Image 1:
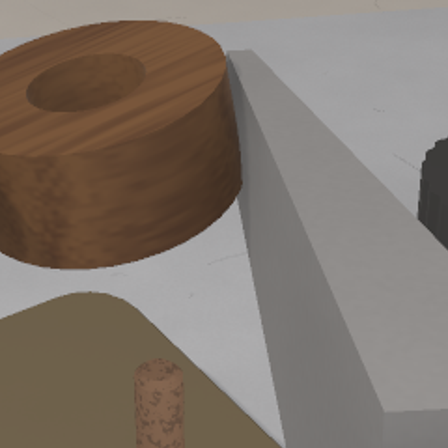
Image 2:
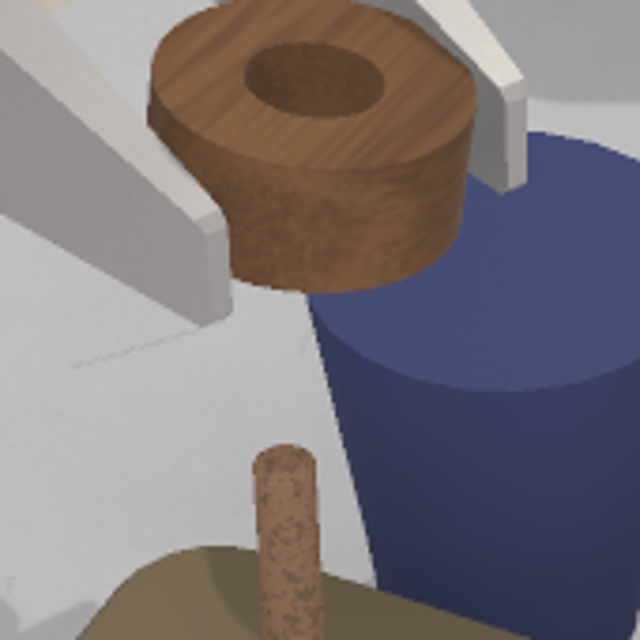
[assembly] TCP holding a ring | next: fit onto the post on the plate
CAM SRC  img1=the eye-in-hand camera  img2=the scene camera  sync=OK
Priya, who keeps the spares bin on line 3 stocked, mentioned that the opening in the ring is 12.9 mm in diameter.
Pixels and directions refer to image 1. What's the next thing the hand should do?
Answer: Tilt the ring's back end 8.8° right, pivoting on its lower end. Move the ring 4.7 mm right and 2.5 mm farther from the camera. Then guide it straight on.

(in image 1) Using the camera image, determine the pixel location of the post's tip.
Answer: (158, 369)

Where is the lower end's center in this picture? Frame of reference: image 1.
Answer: (110, 189)

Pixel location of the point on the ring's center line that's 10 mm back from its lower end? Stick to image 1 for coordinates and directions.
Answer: (92, 110)

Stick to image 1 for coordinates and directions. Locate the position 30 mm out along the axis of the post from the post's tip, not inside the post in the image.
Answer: (152, 154)

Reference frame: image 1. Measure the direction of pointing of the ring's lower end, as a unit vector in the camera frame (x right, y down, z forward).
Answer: [0.20, 0.88, 0.43]

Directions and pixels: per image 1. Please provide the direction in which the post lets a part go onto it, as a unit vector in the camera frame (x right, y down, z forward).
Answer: [0.04, 0.90, 0.43]

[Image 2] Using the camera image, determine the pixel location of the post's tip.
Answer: (283, 458)

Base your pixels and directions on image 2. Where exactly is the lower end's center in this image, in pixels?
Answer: (301, 203)

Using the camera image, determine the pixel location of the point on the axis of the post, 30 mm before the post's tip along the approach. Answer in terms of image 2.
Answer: (269, 211)

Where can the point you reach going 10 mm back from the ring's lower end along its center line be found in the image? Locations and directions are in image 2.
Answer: (311, 111)

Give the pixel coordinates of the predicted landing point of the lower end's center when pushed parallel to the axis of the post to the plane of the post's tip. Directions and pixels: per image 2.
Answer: (312, 425)

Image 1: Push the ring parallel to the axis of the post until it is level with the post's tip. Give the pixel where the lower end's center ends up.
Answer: (119, 384)
